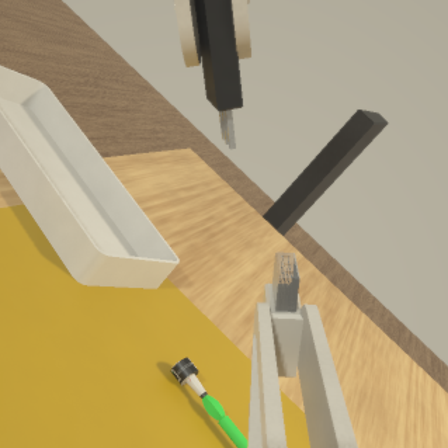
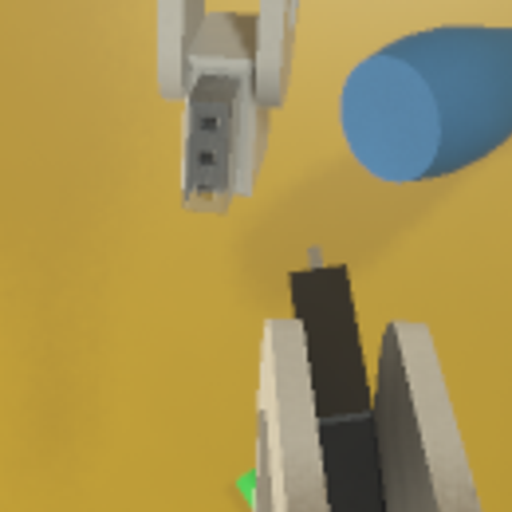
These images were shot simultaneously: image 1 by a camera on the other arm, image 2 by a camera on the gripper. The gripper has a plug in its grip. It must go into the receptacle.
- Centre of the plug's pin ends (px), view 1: [228, 143]
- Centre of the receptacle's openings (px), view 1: [287, 263]
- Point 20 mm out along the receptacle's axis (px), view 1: [297, 166]
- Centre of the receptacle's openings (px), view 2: [206, 160]
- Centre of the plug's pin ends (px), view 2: [319, 290]
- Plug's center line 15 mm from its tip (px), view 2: [333, 380]
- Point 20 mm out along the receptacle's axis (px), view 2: [172, 246]
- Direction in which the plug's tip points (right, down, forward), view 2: [0.05, -0.52, 0.85]
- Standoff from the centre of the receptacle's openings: 2.36 cm
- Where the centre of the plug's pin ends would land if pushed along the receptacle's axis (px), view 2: [342, 181]
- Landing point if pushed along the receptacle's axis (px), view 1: [223, 259]

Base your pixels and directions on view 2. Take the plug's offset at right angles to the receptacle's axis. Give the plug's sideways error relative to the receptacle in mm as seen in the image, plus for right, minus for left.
+12.9 mm

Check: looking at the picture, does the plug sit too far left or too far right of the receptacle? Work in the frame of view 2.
Too far right

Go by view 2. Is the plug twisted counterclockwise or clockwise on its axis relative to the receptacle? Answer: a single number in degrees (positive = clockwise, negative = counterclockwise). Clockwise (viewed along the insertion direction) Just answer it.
-11

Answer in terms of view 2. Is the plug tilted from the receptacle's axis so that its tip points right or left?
Left

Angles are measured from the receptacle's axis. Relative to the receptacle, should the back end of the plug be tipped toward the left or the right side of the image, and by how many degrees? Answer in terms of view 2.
Toward the left side, 9 degrees

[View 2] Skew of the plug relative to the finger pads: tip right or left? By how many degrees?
0°

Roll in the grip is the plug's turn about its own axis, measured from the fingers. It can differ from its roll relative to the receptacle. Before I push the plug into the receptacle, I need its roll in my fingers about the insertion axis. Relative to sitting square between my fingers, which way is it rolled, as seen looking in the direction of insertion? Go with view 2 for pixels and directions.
Counterclockwise
